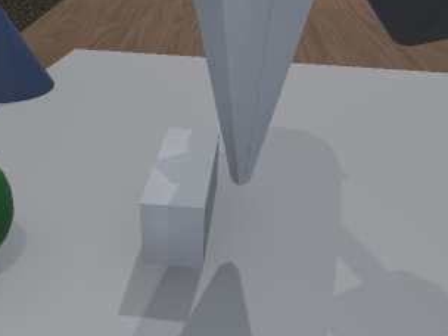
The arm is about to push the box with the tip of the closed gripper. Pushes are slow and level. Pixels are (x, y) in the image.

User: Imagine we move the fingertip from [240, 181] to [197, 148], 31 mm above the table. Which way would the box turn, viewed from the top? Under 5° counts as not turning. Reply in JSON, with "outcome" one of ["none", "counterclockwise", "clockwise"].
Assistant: {"outcome": "counterclockwise"}
